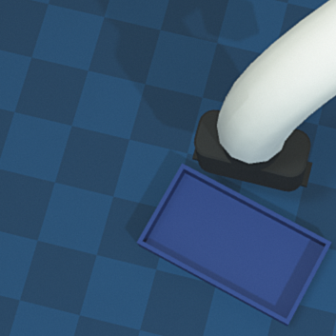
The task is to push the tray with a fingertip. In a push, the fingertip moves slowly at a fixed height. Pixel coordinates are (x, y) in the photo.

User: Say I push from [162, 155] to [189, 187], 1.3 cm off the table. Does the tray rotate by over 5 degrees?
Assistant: No
